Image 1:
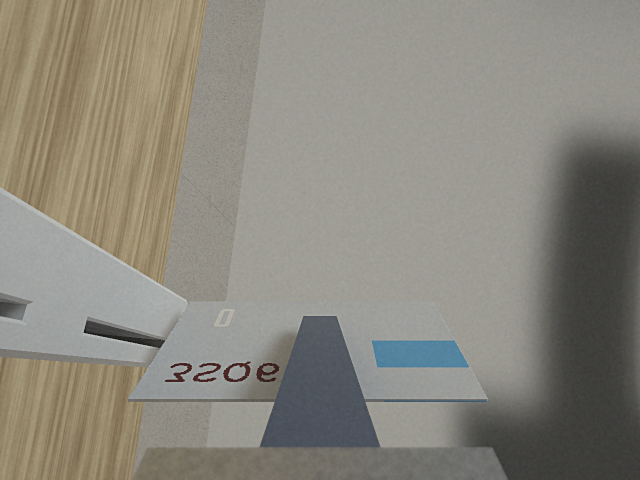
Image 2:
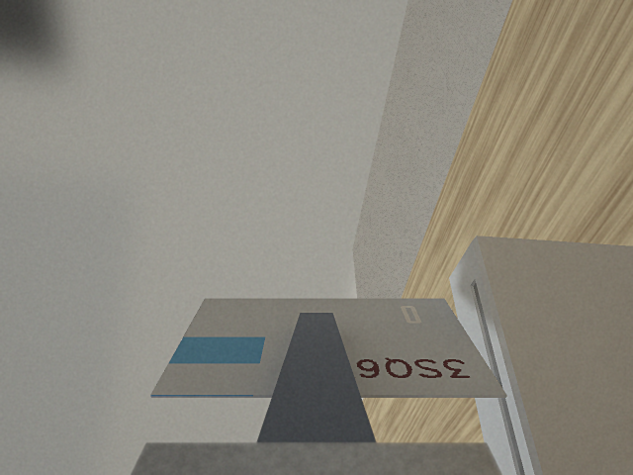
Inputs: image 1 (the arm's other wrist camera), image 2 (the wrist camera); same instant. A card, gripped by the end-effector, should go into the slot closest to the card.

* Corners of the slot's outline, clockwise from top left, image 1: (88, 319), (169, 341), (167, 349), (84, 332)
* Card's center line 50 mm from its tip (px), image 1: (333, 342)
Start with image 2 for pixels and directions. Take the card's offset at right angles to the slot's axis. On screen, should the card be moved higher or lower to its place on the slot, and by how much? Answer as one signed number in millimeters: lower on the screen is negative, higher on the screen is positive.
-7.6 mm
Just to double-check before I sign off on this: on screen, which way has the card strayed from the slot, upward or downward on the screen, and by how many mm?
Upward, 7.6 mm
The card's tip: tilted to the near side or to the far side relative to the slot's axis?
Near side
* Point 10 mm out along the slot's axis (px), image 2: (460, 364)
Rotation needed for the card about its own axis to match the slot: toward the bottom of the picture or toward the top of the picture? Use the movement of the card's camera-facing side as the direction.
Down
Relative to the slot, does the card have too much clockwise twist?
No.
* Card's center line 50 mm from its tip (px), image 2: (302, 338)
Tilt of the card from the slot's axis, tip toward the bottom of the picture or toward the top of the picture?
Up
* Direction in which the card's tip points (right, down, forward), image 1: [-1.00, 0.00, 0.00]
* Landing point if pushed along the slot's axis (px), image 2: (486, 339)
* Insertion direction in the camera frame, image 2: [1.00, 0.06, 0.07]
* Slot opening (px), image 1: (136, 337)
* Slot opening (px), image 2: (493, 366)
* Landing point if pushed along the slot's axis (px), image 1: (147, 340)
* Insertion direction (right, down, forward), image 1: [-1.00, -0.10, 0.03]
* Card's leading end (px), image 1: (164, 342)
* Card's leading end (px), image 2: (469, 338)
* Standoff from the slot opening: 5.3 mm
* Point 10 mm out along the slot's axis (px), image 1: (171, 341)
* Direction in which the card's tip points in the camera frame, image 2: [1.00, 0.00, 0.00]
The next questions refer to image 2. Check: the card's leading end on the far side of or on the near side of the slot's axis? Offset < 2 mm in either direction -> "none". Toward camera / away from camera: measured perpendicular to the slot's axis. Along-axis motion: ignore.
Far side
